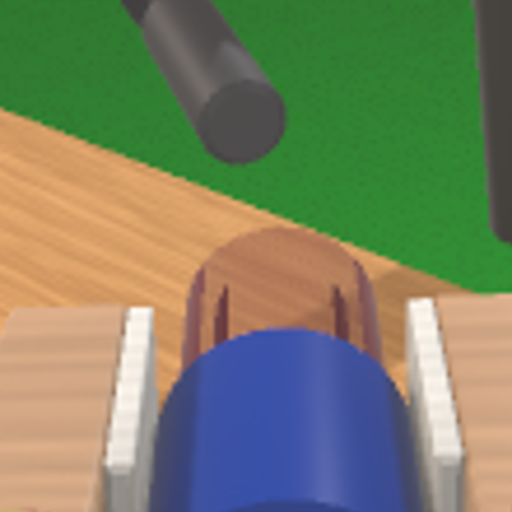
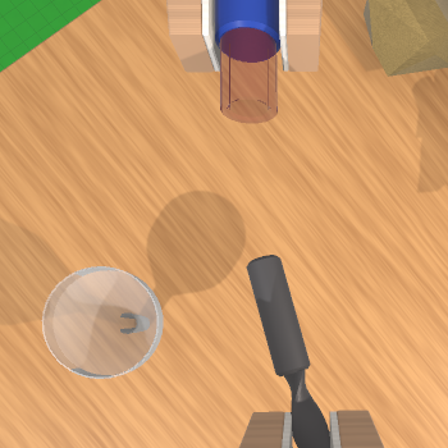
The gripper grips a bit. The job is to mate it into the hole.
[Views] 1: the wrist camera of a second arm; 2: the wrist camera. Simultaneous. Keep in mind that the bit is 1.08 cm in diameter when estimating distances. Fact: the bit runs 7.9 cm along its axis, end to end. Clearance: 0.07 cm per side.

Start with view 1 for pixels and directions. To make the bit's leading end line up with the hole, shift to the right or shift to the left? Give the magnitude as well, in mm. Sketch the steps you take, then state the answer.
Leading end at (245, 126), hole at (281, 314)
Gap along the axis ≈ 46.7 mm
Pushed straight in, it lands at (240, 314)
Its miss has a component of 40.8 px to the left
Scale that way ≈ 10.9 px/mm
Offset = 40.8 / 10.9 = 3.7 mm
Final answer: right, 3.7 mm
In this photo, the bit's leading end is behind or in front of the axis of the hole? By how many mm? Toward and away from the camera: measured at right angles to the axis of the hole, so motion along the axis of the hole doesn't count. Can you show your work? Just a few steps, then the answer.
View 1: leading end at (245, 126), hole at (281, 314)
View 2: leading end at (262, 259), hole at (249, 110)
Let g be the gap along the axis, d the offset away from view 1's camera, and s the offset to the right in view 1
s ≈ -3.7 mm
In view 1 it looks 21.7 mm out along the axis: 0.46 g - 0.89 d - 0.02 s = 21.7
In view 2 it looks 41.7 mm out along the axis: 0.9 g + 0.43 d + 0.06 s = 41.7
Solving: g = 46.7 mm, d = -0.2 mm
Final answer: in front, 0.2 mm
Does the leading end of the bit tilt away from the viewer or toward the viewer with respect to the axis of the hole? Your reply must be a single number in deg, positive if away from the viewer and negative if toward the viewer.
2
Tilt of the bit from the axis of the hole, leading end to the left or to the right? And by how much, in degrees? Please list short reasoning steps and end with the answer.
Leading end at (245, 126)
30 mm back along its center line: (188, 38)
If it were straight, that would be at (247, 43)
The difference has a component of 58.2 px to the left
At about 7.54 px/mm, that's 58.2 / 7.54 = 7.7 mm
Its tail end leans asin(7.7 / 30) = 15° that way, so its leading end points to the right
Final answer: right, 15°
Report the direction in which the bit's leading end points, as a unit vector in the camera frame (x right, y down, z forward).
[0.29, 0.30, -0.91]
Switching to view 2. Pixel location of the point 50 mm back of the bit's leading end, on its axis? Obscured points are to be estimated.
(307, 419)
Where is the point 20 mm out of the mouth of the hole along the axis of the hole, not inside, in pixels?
(249, 174)
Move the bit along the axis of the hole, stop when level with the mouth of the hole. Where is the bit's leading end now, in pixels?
(261, 110)
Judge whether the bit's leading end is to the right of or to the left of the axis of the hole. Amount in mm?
right, 3.7 mm
